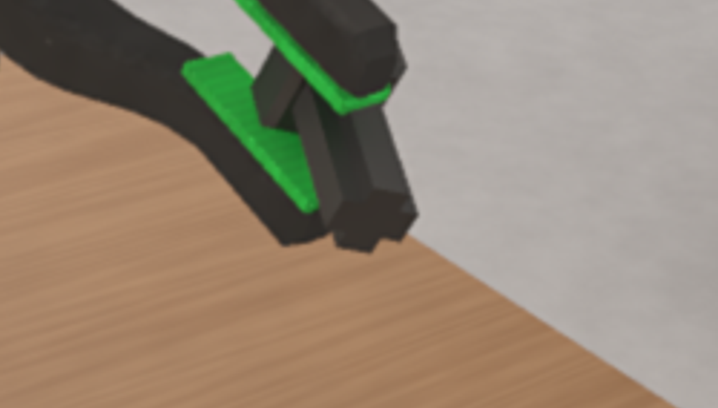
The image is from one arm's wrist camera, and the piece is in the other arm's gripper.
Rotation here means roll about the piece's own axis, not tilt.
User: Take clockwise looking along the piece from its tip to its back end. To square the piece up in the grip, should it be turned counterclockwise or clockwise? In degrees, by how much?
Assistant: counterclockwise, 10.6 degrees
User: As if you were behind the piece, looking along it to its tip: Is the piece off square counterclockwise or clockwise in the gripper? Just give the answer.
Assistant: counterclockwise
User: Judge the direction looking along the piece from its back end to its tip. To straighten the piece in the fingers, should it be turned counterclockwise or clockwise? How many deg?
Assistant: clockwise, 10.6 degrees
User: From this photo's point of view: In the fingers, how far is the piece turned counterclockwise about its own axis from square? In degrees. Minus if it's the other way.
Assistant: -10.6
